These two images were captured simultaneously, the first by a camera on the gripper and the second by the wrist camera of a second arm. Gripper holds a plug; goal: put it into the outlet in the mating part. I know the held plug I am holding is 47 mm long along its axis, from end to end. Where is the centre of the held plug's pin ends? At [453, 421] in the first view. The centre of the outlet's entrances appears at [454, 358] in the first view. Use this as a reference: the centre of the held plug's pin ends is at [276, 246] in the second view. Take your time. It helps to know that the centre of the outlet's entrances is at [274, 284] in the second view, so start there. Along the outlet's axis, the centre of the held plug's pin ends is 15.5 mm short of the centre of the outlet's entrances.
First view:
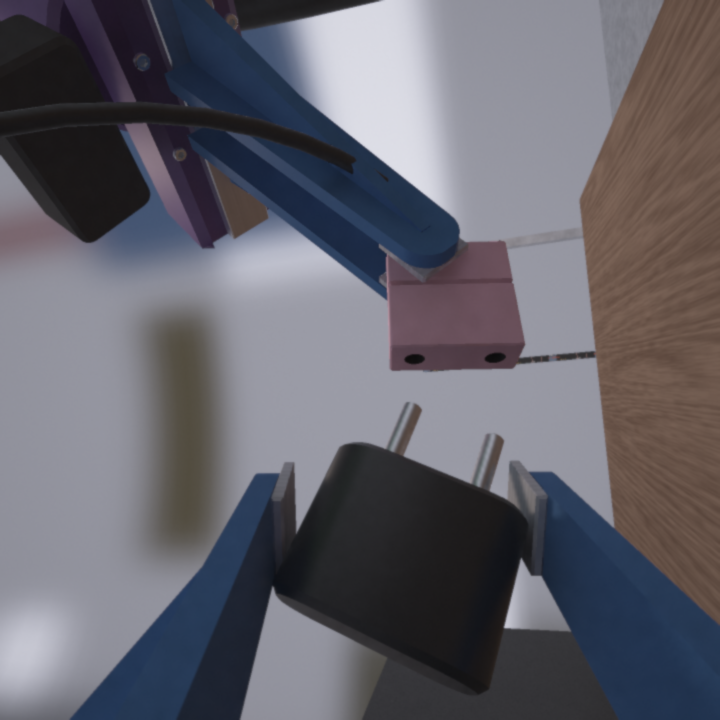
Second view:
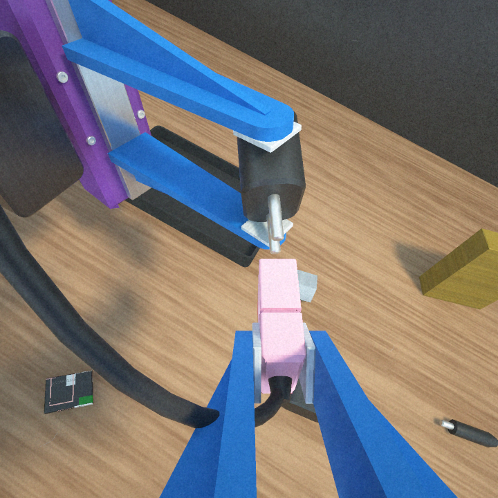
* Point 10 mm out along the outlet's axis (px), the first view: [458, 396]
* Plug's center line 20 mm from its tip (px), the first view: [423, 502]
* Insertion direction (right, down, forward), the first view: [0.00, -0.86, 0.51]
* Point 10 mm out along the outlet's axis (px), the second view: [273, 261]
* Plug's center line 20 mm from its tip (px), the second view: [271, 197]
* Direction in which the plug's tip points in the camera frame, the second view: [0.07, 0.96, -0.26]
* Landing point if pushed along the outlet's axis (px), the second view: [278, 281]
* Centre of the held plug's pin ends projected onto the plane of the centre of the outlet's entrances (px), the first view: [447, 361]
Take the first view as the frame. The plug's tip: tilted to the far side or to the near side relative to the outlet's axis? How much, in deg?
9° to the far side
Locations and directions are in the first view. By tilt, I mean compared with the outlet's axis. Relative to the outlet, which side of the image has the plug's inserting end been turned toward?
Right
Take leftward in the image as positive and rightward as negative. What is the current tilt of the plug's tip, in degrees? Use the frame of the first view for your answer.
-22°
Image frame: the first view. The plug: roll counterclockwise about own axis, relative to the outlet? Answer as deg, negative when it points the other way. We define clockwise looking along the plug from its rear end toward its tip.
-2
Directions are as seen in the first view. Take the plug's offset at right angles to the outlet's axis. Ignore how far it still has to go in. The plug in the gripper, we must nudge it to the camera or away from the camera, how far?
To the camera, 1.0 mm.
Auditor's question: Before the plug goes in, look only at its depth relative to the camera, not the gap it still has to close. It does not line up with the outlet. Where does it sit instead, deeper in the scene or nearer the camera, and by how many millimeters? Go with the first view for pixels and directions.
Deeper in the scene, 1.0 mm
